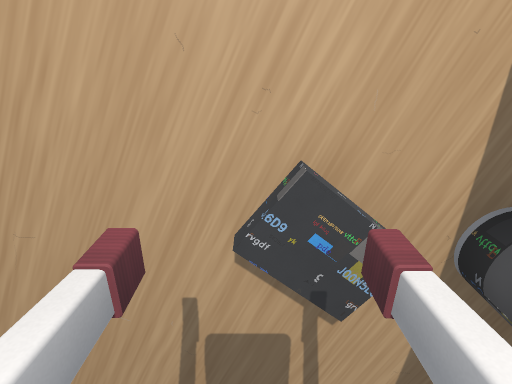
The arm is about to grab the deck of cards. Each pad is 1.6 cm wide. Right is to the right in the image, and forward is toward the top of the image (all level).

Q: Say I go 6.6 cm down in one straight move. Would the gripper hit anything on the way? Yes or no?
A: No
